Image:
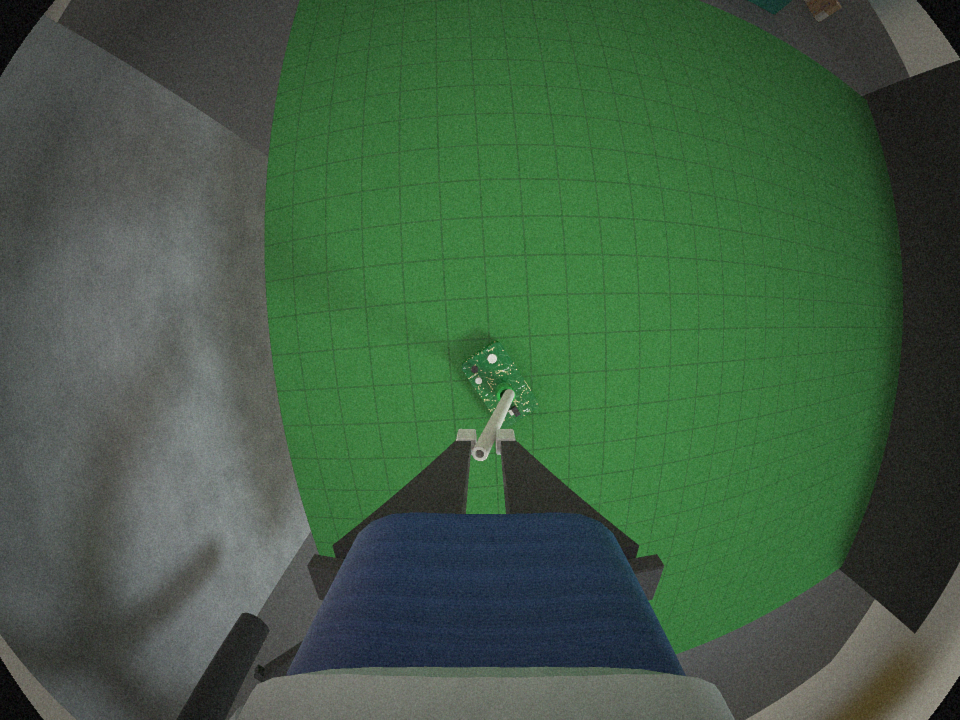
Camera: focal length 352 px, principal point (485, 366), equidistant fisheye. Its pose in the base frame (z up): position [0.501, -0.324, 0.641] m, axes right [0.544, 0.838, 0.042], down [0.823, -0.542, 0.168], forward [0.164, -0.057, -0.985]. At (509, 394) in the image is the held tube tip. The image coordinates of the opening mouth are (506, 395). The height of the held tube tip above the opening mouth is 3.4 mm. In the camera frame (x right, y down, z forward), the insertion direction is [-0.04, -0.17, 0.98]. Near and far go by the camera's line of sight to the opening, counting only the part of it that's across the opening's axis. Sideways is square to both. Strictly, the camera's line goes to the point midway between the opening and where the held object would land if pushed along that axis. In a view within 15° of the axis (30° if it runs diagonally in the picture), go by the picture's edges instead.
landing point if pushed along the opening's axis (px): (508, 393)
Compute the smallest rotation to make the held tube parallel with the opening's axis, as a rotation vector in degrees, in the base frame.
[-13, 6, 0]
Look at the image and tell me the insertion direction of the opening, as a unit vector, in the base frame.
[0.00, 0.00, -1.00]
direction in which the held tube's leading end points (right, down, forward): [0.20, -0.20, 0.96]
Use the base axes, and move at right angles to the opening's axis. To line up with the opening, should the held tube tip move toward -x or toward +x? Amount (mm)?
+x, 0.4 mm
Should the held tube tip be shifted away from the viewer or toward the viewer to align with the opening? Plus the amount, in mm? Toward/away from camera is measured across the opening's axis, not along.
away, 0.9 mm
